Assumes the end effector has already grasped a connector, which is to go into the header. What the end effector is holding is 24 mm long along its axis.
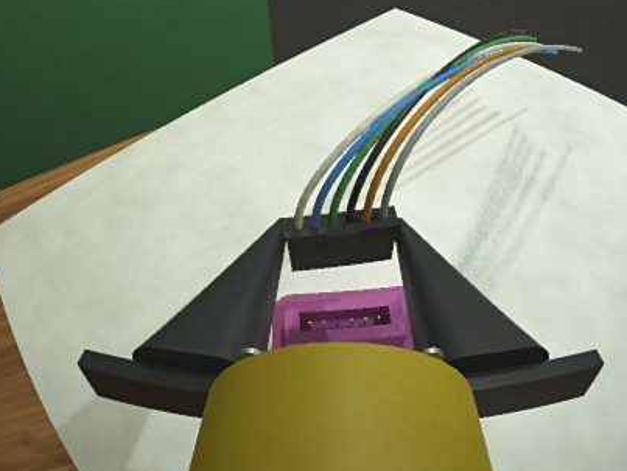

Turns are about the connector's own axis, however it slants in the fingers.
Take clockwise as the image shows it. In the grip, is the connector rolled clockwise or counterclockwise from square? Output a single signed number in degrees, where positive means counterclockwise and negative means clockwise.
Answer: 8

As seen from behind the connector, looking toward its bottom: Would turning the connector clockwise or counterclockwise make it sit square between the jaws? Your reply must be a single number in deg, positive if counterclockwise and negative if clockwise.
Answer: -8

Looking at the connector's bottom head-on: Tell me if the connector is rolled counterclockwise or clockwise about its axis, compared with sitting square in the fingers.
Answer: Clockwise

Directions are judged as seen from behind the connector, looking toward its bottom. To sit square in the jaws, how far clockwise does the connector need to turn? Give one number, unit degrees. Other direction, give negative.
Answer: 8
